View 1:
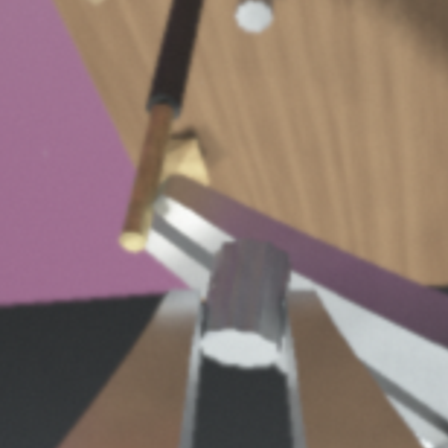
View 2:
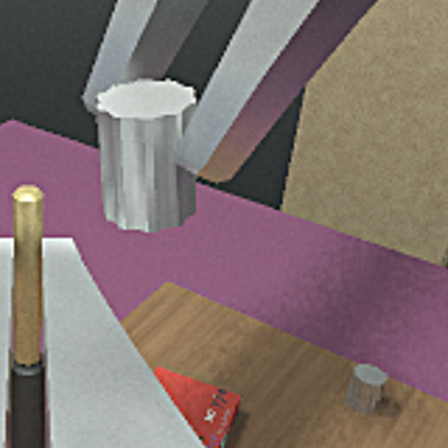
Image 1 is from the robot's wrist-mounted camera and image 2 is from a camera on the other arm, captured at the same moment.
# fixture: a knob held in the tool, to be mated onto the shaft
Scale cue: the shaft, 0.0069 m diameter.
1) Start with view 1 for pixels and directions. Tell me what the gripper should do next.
Tilt the knob's tail end 6.7° closer to the camera, pivoting on its leading end. Shift the knob 29.4 mm left and 11.6 mm farther from the camera. Then guide it straight on.
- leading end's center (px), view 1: (253, 259)
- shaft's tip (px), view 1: (132, 245)
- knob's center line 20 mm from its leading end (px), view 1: (241, 335)
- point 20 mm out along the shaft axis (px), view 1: (117, 311)
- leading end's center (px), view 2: (149, 207)
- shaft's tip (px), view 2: (28, 190)
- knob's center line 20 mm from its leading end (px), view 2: (146, 114)
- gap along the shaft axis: 6.8 mm
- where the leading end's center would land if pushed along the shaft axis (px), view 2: (146, 236)
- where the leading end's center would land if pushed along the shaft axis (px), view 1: (255, 237)
